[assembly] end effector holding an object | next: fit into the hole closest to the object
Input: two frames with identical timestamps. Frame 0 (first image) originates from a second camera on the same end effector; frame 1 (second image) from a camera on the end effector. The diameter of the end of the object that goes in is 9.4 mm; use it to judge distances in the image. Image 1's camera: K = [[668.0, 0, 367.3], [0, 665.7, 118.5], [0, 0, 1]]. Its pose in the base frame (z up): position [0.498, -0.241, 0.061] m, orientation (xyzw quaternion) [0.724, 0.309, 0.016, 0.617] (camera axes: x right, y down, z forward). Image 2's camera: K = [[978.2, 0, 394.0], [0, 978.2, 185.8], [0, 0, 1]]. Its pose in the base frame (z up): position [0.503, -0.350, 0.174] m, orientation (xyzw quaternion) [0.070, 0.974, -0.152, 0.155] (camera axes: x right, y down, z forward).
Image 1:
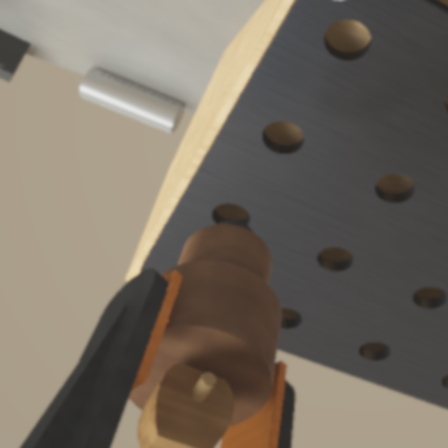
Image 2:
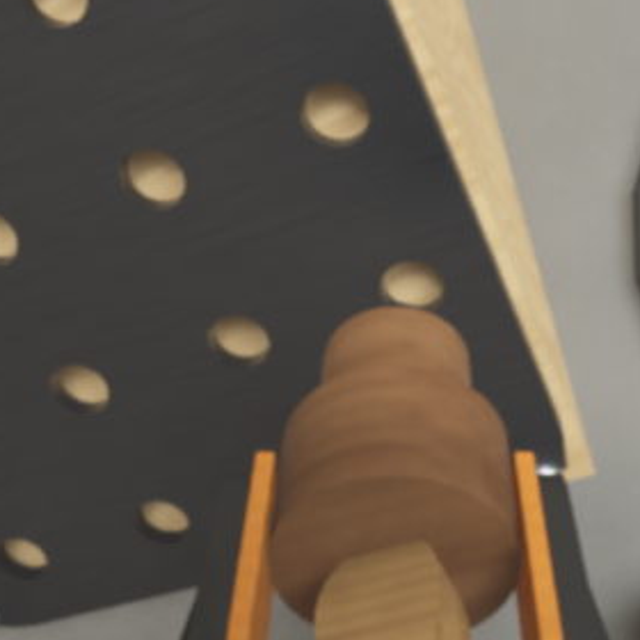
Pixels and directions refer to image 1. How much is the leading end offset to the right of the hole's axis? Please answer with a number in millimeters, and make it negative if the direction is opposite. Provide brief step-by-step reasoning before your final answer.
Leading end at (233,238), hole at (283,138)
Gap along the axis ≈ 25.5 mm
Pushed straight in, it lands at (254,156)
Its miss has a component of 24.4 px left
Scale that way ≈ 4.45 px/mm
Offset = 24.4 / 4.45 = 5.5 mm
Final answer: -5.5
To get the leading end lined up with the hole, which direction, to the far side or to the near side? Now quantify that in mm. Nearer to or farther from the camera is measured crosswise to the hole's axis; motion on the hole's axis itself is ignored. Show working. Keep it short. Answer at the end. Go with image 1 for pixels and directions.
Image 1: leading end at (233,238), hole at (283,138)
Image 2: leading end at (396,330), hole at (412,289)
Let g be the gap along the axis, d the offset away from image 1's camera, and s the offset to the right in image 1
s ≈ -5.5 mm
In image 1 it looks 21.5 mm out along the axis: 0.64 g + 0.77 d + 0.02 s = 21.5
In image 2 it looks 5.3 mm out along the axis: 0.51 g - 0.61 d + 0.61 s = 5.3
Solving: g = 25.3 mm, d = 7.0 mm
Final answer: near side, 7.0 mm
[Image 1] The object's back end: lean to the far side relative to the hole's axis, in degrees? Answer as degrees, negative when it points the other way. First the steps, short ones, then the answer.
If it were straight, the object would be seen about 49° from end-on
It's seen about 40° from end-on
Its back end leans 49 - 40 = 9° to the near side, so its leading end points to the far side
Final answer: -9
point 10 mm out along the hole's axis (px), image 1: (277,167)
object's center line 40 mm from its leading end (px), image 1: (187,413)
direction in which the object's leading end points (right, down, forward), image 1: [-0.01, -0.49, 0.87]
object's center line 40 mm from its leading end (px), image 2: (393,622)
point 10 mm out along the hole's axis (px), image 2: (406,325)
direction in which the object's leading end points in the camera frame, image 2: [0.01, -0.51, 0.86]
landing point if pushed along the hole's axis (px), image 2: (413,236)
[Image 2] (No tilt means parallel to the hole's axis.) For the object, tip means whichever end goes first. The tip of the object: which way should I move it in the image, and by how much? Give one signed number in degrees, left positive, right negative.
-6°
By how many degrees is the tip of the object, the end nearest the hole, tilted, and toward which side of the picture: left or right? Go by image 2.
6° to the left
